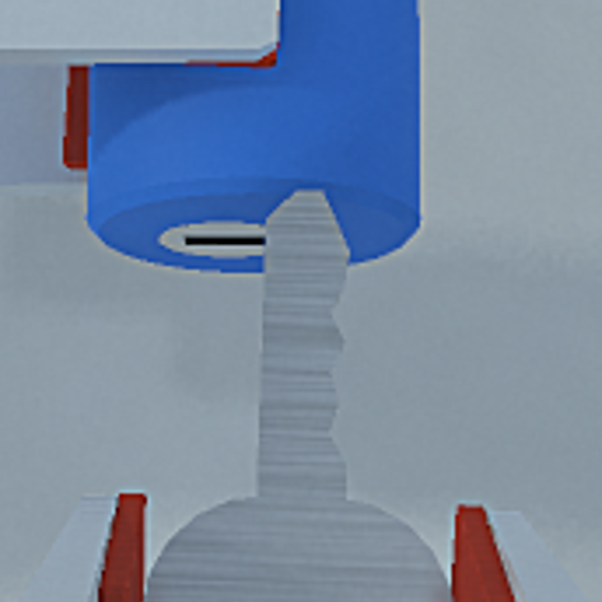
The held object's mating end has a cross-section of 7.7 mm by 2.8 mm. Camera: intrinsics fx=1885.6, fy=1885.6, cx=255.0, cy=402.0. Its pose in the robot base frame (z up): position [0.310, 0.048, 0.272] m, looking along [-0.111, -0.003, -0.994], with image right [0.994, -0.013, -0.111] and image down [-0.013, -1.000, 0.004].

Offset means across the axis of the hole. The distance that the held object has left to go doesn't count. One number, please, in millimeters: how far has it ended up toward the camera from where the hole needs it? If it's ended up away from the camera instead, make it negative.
+19 mm

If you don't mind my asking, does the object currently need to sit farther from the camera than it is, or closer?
farther

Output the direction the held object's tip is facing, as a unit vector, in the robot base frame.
[0.01, 0.96, -0.28]

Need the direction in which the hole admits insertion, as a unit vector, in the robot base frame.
[0.00, 0.98, -0.17]

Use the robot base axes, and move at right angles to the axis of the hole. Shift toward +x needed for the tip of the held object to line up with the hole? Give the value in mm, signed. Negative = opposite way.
-10

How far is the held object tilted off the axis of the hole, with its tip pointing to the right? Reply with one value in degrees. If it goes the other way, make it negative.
1.5

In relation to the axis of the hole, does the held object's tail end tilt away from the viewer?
No

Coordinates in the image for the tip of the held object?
x=309, y=196

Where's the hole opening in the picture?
x=226, y=239

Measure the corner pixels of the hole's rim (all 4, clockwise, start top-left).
x=184, y=234, x=268, y=235, x=268, y=244, x=185, y=243

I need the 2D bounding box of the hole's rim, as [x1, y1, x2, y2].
[184, 234, 268, 244]

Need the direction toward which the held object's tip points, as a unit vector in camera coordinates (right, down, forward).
[0.03, -0.96, 0.27]

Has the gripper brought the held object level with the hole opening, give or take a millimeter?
Yes

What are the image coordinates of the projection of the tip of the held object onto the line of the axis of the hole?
x=226, y=247

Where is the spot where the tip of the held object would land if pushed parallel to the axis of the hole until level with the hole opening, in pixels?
x=309, y=187

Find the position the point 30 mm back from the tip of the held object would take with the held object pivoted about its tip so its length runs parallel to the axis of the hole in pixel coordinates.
x=308, y=524
